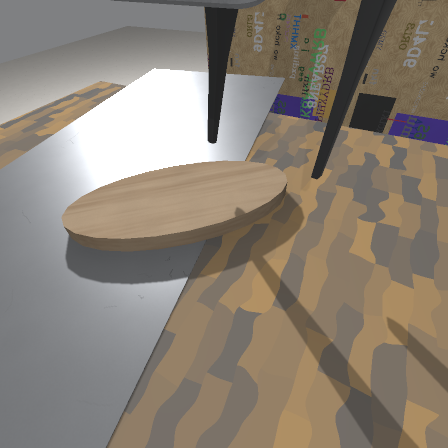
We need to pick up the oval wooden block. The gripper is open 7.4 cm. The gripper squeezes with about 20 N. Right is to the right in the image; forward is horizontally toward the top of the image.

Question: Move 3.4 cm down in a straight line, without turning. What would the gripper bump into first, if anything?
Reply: The oval wooden block
